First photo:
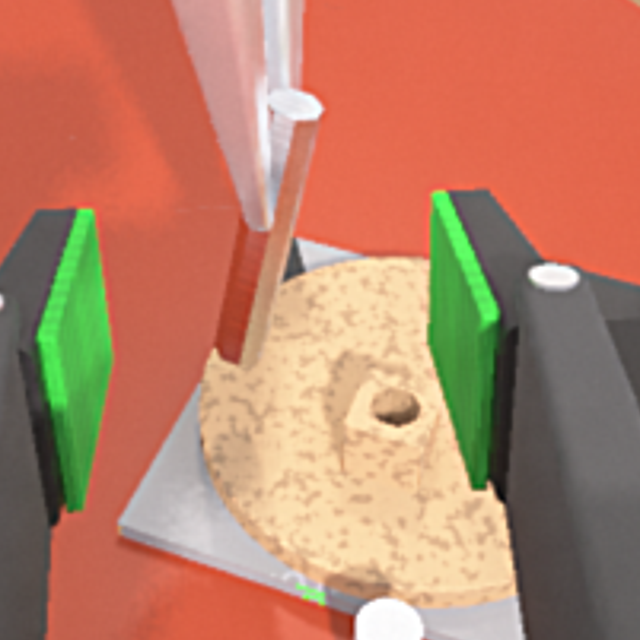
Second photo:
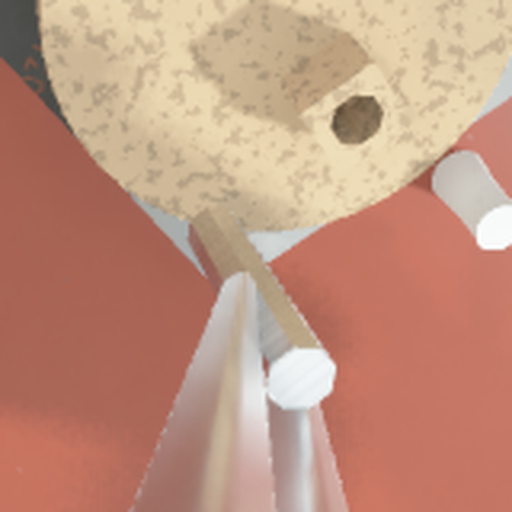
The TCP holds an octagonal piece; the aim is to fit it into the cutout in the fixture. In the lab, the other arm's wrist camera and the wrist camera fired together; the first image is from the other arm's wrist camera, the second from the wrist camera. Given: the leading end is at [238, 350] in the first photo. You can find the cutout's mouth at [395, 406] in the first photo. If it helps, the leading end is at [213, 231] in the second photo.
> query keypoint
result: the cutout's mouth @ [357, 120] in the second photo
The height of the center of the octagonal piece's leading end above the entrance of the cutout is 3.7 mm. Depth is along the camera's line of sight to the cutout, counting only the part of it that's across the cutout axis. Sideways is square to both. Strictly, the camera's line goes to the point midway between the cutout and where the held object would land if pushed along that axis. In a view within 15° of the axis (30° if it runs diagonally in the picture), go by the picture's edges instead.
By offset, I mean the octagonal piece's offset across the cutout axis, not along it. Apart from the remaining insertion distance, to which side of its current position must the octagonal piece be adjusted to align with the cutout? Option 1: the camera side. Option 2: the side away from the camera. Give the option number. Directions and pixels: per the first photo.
1

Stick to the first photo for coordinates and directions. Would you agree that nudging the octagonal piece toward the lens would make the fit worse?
No

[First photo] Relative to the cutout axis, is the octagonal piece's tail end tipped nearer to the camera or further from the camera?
Further

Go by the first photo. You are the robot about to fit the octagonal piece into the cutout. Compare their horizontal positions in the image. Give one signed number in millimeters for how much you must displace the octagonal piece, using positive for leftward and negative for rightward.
-42 mm

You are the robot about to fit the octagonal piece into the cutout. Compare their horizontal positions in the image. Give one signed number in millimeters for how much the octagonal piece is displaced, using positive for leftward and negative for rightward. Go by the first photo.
+42 mm
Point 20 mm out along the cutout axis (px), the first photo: [403, 354]
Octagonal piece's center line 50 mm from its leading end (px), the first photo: [274, 193]
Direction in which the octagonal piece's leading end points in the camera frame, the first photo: [-0.20, 0.75, 0.63]
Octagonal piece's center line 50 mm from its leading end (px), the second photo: [266, 320]
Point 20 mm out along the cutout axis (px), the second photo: [385, 160]
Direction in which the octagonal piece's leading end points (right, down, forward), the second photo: [-0.25, -0.44, 0.86]
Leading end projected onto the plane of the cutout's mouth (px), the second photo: [210, 223]
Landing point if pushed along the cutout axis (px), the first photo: [238, 360]
